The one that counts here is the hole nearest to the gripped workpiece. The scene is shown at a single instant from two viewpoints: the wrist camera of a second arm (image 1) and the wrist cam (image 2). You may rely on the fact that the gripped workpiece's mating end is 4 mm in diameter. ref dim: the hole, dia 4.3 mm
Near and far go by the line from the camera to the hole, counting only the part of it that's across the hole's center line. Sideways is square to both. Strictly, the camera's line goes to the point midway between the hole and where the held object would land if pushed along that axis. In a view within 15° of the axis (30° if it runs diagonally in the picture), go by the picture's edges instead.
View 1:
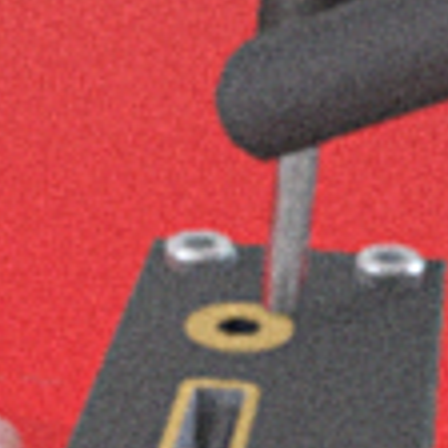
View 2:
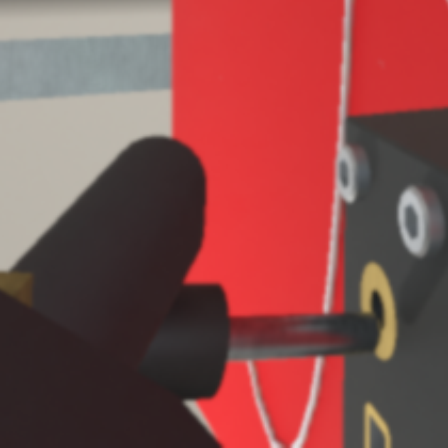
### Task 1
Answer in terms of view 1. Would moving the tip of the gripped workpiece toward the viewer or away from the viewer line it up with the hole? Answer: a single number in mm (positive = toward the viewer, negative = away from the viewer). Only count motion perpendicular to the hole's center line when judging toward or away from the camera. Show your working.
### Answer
View 1: tip at [280, 313], hole at [239, 327]
View 2: tip at [375, 332], hole at [378, 310]
Let g be the gap along the axis, d the offset away from view 1's camera, and s the offset to the right in view 1
s ≈ 3.8 mm
In view 1 it looks 1.3 mm out along the axis: 0.9 g + 0.44 d = 1.3
In view 2 it looks 2.1 mm across the axis (down is positive): -0.95 d + 0.32 s = 2.1
Solving: g = 1.9 mm, d = -0.9 mm
Final answer: -0.9
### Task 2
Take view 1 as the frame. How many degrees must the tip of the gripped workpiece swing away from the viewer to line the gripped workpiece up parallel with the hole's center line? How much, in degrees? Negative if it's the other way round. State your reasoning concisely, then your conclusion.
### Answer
If it were straight, the gripped workpiece would be seen about 64° from end-on
It's seen about 74° from end-on
Its rear end leans 74 - 64 = 10° away from the viewer, so its tip points toward the viewer
Final answer: 10
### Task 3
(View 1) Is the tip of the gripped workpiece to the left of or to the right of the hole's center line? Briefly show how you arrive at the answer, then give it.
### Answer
Tip at [280, 313], hole at [239, 327]
Gap along the axis ≈ 1.9 mm
Pushed straight in, it lands at [280, 332]
Its miss has a component of 41.1 px to the right
Scale that way ≈ 10.9 px/mm
Offset = 41.1 / 10.9 = 3.8 mm
Final answer: right
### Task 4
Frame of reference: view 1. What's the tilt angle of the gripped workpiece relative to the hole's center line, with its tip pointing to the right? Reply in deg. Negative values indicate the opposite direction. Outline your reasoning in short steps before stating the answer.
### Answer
Tip at [280, 313]
20 mm back along its center line: [304, 99]
If it were straight, that would be at [288, 107]
The difference has a component of 16.1 px to the right
At about 11.32 px/mm, that's 16.1 / 11.32 = 1.4 mm
Its rear end leans asin(1.4 / 20) = 4° that way, so its tip points to the left
Final answer: -4
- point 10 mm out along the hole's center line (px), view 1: [242, 227]
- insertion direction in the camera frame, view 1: [-0.04, 0.91, 0.41]
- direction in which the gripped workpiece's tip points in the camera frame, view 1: [-0.11, 0.96, 0.25]
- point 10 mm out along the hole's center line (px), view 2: [292, 326]
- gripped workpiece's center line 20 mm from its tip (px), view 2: [192, 340]
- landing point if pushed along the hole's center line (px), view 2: [392, 329]
